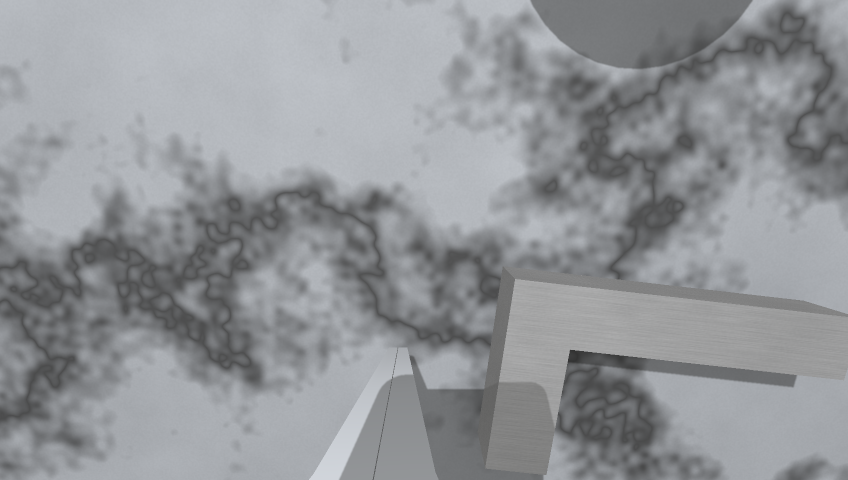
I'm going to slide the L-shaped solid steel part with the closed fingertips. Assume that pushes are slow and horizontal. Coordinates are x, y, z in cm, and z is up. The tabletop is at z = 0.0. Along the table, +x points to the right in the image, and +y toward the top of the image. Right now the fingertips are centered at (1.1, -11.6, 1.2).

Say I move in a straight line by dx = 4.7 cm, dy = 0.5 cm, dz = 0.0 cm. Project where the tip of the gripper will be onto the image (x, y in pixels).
(540, 343)

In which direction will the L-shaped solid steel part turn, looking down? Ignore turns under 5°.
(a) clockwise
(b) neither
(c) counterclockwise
b

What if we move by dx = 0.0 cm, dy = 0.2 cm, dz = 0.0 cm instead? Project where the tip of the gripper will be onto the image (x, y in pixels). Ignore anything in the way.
(398, 353)

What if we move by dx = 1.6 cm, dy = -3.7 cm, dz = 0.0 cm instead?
(446, 456)
